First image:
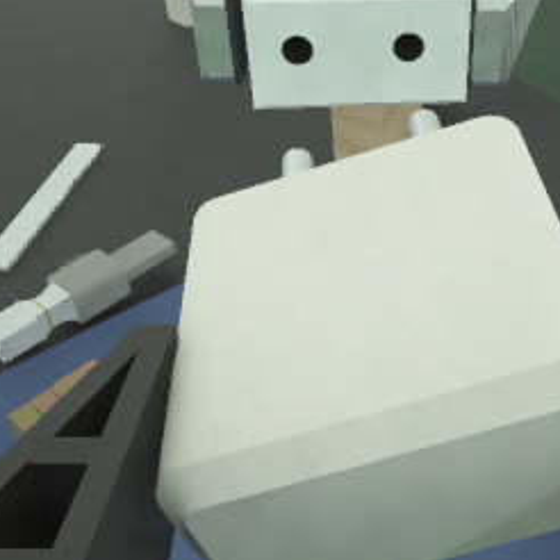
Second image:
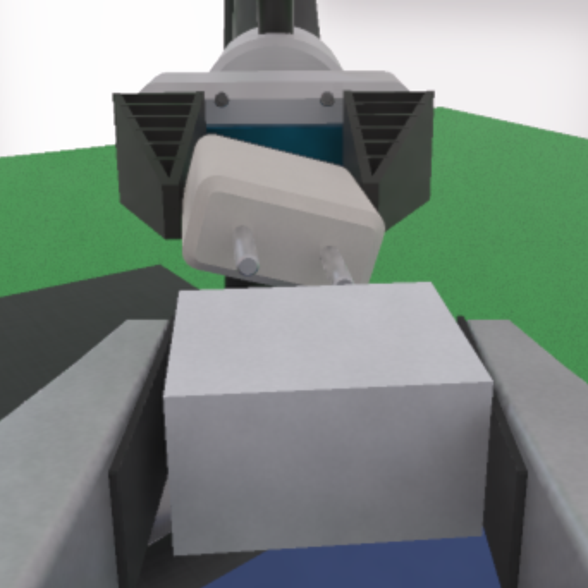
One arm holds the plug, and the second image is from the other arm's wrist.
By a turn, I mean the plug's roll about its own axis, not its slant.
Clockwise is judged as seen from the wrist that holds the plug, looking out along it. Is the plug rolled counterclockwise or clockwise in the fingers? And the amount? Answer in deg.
16° counterclockwise
